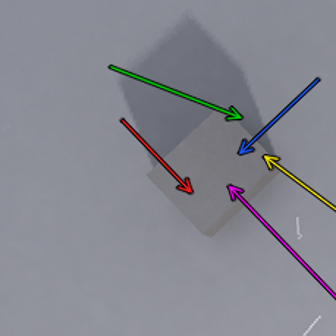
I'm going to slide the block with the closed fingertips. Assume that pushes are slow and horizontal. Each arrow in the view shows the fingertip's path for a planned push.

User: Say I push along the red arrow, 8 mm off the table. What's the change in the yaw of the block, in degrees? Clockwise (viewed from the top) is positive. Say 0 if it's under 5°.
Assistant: -40
